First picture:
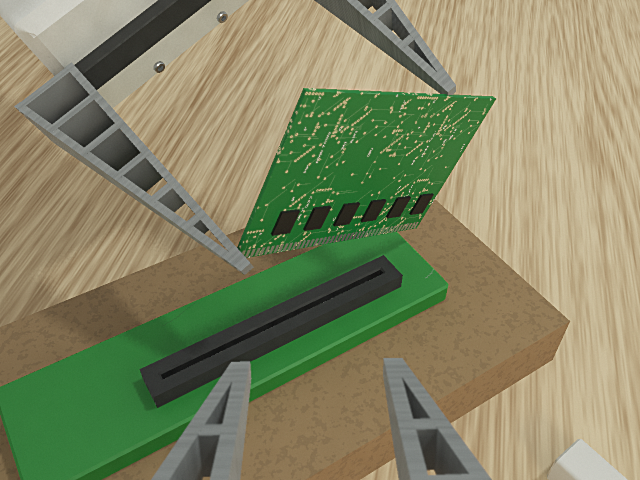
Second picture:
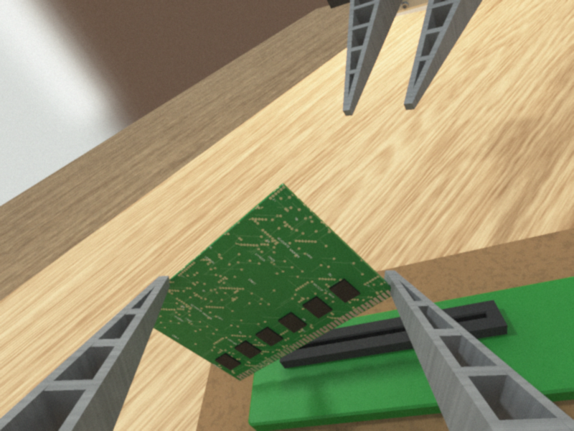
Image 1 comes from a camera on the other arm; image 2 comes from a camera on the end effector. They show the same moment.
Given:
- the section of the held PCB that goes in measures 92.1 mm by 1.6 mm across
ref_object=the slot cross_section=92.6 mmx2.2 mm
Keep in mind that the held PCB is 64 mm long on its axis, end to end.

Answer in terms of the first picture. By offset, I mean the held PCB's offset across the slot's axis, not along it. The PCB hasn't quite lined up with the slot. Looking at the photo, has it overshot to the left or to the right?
It has overshot to the right.
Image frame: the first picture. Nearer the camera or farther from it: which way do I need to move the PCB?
Nearer the camera.
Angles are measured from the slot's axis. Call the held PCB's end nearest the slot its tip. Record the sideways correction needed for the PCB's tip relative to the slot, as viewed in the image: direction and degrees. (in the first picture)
Right, 22°
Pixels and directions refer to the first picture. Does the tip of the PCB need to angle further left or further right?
Further right
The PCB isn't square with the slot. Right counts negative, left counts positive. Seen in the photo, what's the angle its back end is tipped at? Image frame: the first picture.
-22°
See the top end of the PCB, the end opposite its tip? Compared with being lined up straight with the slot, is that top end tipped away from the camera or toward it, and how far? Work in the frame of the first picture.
Away from the camera, 7 degrees.
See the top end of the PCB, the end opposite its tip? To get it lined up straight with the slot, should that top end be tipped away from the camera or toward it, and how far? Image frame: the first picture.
Toward the camera, 7 degrees.
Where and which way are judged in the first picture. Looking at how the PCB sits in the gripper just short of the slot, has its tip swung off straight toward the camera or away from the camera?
Its tip has swung 7° toward the camera.
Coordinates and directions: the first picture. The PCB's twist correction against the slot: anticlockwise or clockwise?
The twist correction is clockwise.
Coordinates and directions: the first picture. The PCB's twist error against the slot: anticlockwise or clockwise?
The twist error is anticlockwise.
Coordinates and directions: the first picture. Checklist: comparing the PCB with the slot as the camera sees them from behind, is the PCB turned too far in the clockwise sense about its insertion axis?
No
